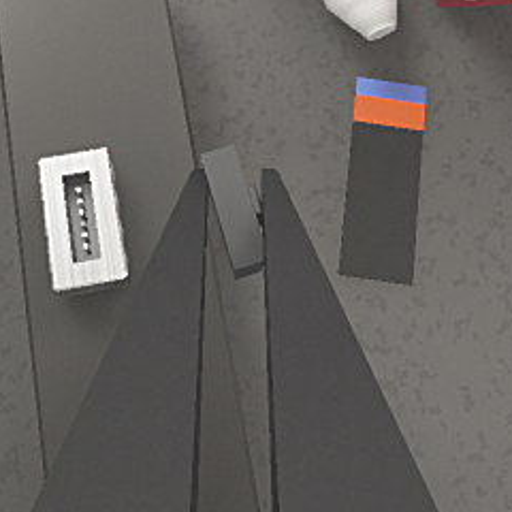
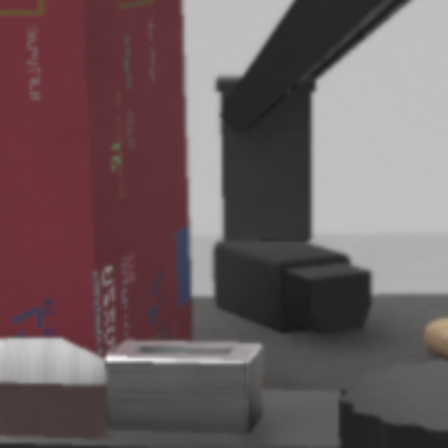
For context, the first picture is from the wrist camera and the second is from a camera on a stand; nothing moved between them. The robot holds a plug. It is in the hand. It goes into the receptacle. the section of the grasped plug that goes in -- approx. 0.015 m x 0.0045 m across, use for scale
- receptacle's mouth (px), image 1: [81, 216]
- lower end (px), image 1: [234, 230]
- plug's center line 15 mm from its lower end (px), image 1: [234, 217]
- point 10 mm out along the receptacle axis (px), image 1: [76, 206]
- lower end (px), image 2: [268, 238]
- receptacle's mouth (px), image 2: [184, 350]
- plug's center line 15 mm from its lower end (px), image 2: [267, 150]
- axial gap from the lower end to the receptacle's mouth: 0.014 m
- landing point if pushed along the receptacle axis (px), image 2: [269, 318]
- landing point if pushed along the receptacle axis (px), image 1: [230, 242]

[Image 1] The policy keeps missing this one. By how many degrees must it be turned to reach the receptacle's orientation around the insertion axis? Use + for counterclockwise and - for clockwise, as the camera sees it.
-6.2°

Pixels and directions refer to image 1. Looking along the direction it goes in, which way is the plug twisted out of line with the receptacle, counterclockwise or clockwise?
It's twisted 6.2° counterclockwise out of line.

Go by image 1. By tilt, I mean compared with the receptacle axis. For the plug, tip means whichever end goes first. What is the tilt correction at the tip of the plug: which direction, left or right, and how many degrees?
Left, 2.9°

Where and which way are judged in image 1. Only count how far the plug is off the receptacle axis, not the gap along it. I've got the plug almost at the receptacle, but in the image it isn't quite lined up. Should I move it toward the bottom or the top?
top

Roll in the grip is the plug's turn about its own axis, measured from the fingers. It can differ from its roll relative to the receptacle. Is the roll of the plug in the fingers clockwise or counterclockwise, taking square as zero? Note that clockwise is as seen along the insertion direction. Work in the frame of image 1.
counterclockwise

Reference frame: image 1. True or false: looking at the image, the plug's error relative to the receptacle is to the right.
True

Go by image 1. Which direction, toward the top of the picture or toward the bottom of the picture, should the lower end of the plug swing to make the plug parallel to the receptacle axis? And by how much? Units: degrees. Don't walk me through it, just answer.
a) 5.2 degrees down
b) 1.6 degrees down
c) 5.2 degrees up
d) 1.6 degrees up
b

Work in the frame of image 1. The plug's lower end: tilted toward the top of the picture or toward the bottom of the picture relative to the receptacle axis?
up

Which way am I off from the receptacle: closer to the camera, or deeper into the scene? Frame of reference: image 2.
Deeper into the scene.

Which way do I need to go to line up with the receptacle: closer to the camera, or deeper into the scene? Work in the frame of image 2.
Closer to the camera.
